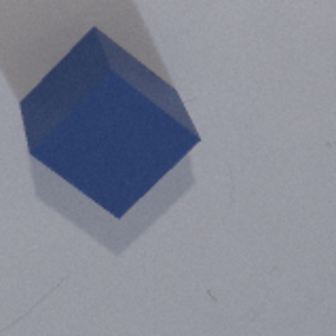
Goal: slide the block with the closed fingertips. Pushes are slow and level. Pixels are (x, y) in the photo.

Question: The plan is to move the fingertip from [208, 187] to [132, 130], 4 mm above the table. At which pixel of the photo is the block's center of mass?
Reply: [106, 120]

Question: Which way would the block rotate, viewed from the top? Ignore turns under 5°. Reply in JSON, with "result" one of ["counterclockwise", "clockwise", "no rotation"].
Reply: {"result": "no rotation"}
